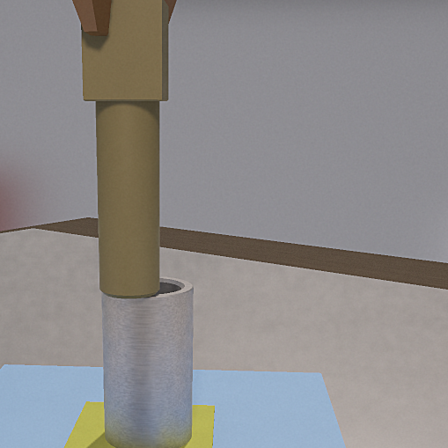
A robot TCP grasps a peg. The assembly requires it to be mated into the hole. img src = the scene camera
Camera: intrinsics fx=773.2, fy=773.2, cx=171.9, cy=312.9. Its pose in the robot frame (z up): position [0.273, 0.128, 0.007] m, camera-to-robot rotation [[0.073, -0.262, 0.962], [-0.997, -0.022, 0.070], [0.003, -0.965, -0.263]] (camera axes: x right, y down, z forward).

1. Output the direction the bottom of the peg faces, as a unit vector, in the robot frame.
[0.00, 0.00, -1.00]
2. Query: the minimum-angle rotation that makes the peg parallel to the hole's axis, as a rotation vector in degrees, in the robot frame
[0, 0, 0]
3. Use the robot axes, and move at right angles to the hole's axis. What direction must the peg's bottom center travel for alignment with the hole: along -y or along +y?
-y
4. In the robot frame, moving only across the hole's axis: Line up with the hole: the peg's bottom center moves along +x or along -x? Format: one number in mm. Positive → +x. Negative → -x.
+12.3
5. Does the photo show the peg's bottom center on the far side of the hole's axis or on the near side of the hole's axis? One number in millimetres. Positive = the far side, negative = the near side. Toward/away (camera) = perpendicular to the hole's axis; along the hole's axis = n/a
-11.6
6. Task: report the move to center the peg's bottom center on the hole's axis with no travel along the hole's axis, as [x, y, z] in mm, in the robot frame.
[12.3, -5.3, 0.0]
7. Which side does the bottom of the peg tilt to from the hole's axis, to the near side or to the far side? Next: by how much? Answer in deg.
0°
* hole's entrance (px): (147, 285)
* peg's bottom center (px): (129, 292)
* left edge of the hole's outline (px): (113, 286)
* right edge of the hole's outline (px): (181, 285)
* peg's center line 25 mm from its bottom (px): (129, 226)
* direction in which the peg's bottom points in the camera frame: [0.00, 0.96, 0.26]
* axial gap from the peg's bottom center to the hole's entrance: 0.2 mm
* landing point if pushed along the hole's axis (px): (129, 293)
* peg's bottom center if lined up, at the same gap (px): (147, 285)
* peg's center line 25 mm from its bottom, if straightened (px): (129, 226)
